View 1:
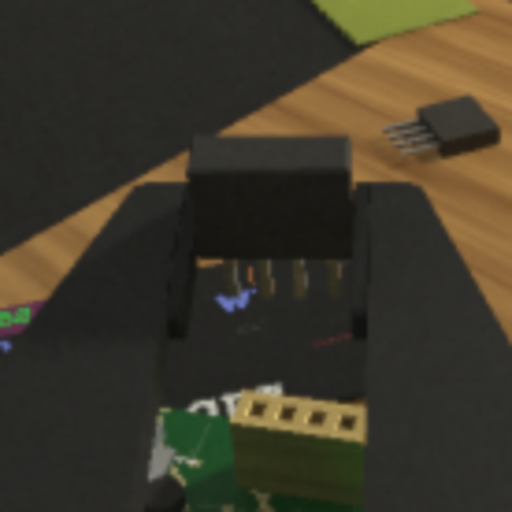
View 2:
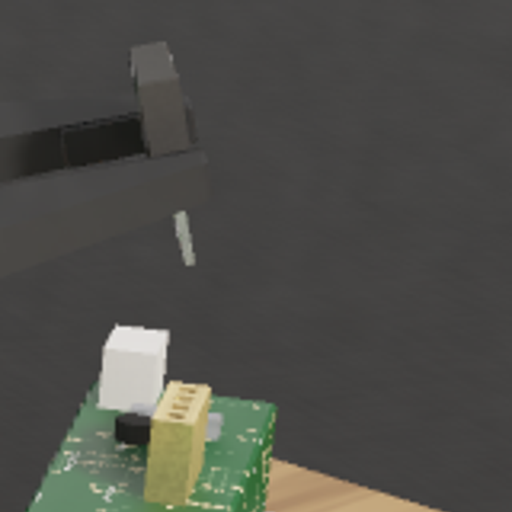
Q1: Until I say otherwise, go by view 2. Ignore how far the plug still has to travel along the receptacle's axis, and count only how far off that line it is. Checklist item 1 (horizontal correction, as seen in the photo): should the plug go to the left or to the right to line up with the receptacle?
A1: Right

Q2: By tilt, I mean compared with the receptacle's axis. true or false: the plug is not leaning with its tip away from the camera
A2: false

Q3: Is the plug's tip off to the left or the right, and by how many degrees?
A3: The right, 15°

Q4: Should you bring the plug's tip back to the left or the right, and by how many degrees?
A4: The left, 15°

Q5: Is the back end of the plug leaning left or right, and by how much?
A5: Left, 15°

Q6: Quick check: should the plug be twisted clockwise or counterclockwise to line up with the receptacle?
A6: clockwise

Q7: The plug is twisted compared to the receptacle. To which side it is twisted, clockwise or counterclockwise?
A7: Counterclockwise
